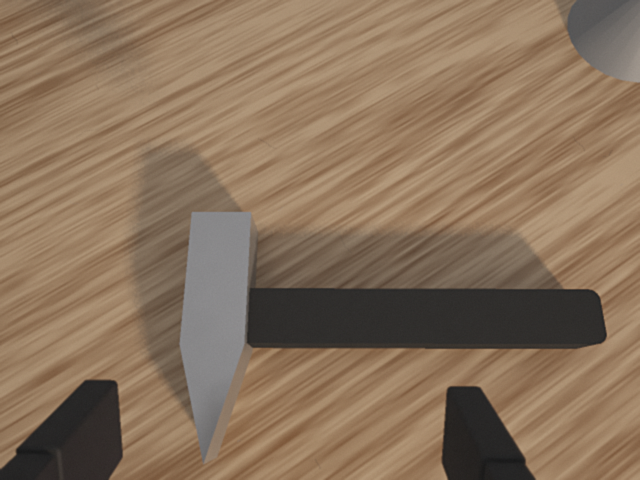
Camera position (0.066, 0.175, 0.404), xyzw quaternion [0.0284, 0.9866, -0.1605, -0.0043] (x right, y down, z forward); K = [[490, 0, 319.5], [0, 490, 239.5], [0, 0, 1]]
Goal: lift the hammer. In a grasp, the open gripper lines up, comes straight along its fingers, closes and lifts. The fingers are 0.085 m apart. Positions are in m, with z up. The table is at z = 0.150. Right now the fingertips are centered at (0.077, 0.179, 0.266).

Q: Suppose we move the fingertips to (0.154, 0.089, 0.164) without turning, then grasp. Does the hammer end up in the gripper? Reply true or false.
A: false

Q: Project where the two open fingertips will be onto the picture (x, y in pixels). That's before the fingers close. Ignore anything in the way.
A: (59, 237) and (223, 240)

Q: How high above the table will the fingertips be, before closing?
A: 0.014 m
